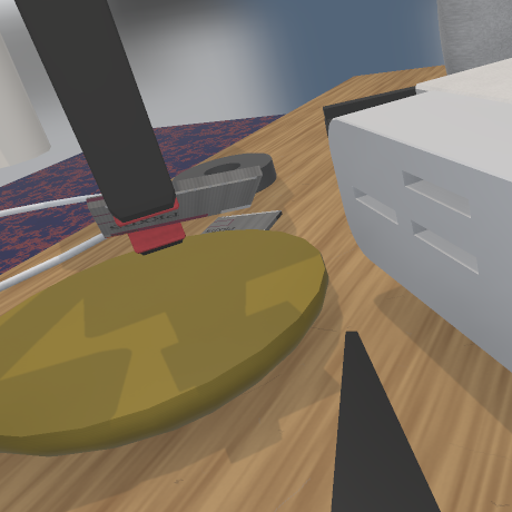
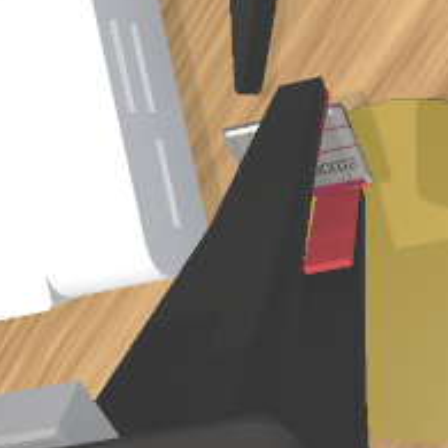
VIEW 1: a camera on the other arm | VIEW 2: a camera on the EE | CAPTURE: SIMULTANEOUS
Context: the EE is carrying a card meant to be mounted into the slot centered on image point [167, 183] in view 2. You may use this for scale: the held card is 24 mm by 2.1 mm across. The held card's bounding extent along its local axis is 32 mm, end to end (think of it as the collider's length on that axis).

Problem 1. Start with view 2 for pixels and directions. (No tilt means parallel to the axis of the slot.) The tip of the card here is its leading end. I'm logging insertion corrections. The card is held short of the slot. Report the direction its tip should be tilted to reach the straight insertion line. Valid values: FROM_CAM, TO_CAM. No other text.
TO_CAM
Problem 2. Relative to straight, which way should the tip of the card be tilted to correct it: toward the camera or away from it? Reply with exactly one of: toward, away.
toward
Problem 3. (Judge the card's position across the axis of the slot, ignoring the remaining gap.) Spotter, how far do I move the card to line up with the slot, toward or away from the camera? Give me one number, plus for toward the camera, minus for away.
-12.7 mm
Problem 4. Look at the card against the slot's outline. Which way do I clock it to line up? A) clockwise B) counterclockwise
A
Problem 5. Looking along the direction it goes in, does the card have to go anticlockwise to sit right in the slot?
No
